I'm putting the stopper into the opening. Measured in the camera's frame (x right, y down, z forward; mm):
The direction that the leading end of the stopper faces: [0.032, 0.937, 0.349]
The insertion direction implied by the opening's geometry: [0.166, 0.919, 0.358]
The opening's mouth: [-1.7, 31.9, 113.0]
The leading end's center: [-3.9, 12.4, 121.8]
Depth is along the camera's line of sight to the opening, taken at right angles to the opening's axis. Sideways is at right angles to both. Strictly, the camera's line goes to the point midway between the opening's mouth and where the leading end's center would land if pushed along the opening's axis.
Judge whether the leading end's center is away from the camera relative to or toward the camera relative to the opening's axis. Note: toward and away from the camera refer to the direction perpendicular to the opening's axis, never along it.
Away
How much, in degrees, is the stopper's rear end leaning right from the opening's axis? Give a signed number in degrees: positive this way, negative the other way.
8
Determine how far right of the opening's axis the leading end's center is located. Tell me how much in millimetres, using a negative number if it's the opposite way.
2.3
